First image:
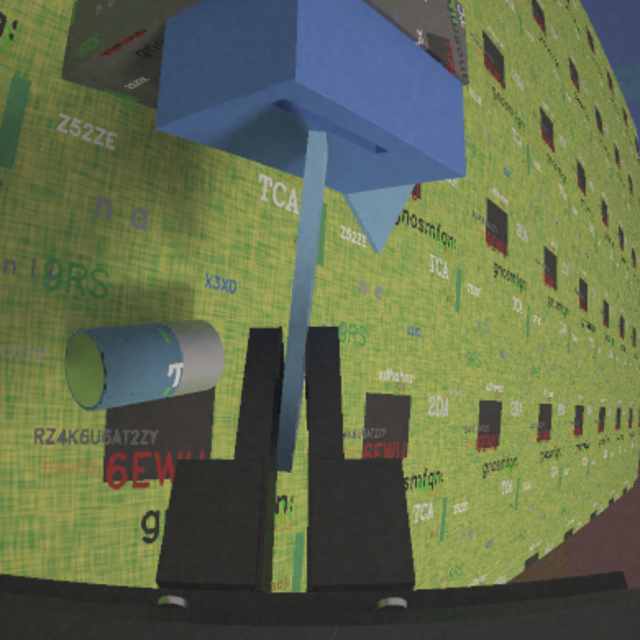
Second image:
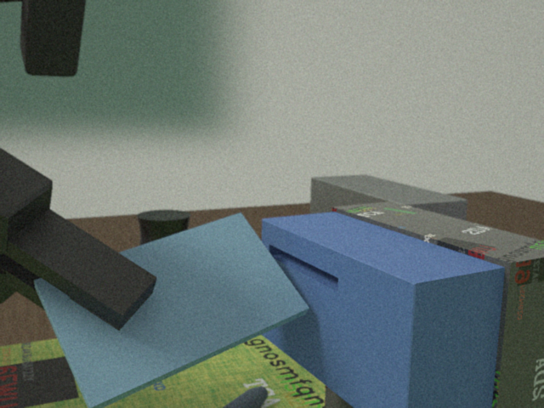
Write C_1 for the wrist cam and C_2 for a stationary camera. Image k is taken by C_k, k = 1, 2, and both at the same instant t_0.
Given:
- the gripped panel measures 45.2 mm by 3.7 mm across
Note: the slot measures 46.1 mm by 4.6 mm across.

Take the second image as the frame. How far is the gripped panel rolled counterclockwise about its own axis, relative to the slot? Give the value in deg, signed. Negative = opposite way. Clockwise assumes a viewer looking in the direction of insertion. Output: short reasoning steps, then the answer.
Across its tip, its midline runs from [240, 215] to [308, 310]
Matched to the slot, that would run from [239, 247] to [311, 277]
So it's rolled about 37° clockwise
Answer: -37

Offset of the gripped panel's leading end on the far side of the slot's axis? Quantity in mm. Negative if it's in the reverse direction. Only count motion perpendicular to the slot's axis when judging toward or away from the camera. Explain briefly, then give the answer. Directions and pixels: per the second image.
The second image: tip at [272, 260], slot at [300, 265]
The first image: tip at [319, 146], slot at [335, 129]
Let g be the gap along the axis, d the offset away from the second image's camera, and s the offset downward in the second image
s ≈ -3.1 mm
In the second image it looks 9.5 mm out along the axis: 0.86 g + 0.5 d = 9.5
In the first image it looks -3.9 mm across the axis (right is positive): -0.82 d - 0.57 s = -3.9
Solving: g = 7.0 mm, d = 6.9 mm
Answer: 6.9

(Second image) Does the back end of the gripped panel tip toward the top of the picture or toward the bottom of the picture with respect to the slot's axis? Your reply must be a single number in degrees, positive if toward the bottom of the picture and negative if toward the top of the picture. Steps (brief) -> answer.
Tip at [272, 260]
50 mm back along its center line: [141, 311]
If it were straight, that would be at [132, 279]
The difference has a component of 33.0 px toward the bottom of the picture
At about 3.22 px/mm, that's 33.0 / 3.22 = 10.2 mm
Its back end leans asin(10.2 / 50) = 12° that way, so its tip points toward the top of the picture
Answer: 12

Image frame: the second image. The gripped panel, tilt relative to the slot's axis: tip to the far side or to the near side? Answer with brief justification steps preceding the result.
If it were straight, the gripped panel would be seen about 62° from end-on
It's seen about 61° from end-on
Its back end leans 62 - 61 = 1° to the near side, so its tip points to the far side
Answer: Far side
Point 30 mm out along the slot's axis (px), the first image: [334, 241]
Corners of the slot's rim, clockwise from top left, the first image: [269, 103], [284, 98], [389, 151], [375, 153]
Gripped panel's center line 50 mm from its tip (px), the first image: [298, 345]
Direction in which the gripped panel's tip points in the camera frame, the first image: [0.10, -0.98, -0.19]
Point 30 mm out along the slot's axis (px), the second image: [221, 277]
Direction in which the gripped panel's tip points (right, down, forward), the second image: [0.82, -0.27, 0.51]
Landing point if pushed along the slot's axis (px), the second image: [289, 258]
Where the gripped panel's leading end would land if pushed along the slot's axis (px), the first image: [320, 119]
